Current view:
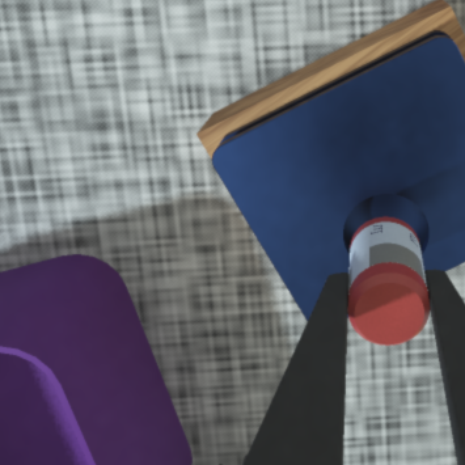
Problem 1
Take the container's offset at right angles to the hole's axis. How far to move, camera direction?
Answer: 0.8 mm away from the camera.

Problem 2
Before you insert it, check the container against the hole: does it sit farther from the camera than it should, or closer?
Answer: Closer

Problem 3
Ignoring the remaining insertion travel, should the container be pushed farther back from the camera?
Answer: Yes.

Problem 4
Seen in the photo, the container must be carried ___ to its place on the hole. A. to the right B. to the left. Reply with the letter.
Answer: A

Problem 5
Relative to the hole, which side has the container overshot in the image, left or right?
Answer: Left

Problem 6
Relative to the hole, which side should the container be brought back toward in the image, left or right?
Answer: Right
